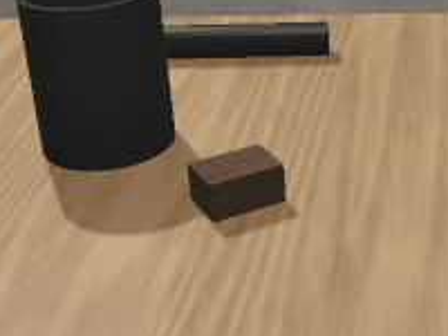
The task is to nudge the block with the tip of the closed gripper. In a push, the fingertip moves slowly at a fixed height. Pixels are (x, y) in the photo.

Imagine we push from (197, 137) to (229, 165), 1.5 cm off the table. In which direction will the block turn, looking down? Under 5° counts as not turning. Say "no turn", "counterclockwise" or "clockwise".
no turn
